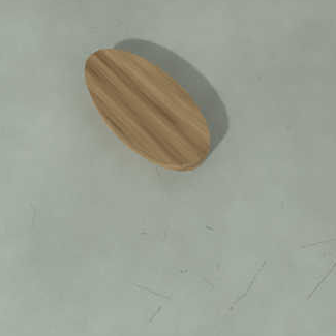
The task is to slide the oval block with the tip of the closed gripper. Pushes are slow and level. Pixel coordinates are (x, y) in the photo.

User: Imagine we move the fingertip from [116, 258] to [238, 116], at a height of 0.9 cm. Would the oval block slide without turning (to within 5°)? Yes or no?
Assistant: No
